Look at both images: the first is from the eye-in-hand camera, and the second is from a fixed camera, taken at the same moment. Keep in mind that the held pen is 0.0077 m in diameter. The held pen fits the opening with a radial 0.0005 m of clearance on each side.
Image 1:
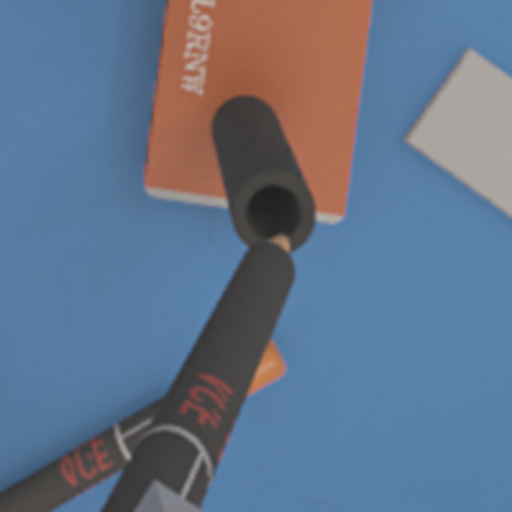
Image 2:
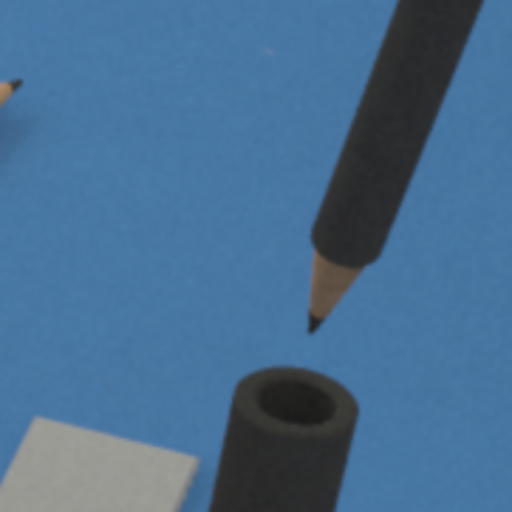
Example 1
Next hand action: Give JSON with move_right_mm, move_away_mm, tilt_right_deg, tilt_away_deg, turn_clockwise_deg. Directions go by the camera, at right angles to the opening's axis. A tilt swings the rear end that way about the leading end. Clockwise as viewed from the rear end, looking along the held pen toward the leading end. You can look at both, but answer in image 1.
{"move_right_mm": -0.5, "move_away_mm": -0.4, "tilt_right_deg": 14, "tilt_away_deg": 8, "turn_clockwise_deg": 0}
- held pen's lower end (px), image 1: (284, 235)
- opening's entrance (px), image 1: (273, 214)
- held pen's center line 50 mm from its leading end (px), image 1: (217, 375)
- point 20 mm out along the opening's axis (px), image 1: (291, 264)
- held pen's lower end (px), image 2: (310, 332)
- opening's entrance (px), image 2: (296, 399)
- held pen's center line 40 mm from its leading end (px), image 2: (412, 72)
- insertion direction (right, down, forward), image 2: [-0.03, 0.76, 0.65]
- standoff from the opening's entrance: 8.5 mm
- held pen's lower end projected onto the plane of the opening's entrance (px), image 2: (296, 396)
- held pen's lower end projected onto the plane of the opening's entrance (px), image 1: (277, 215)
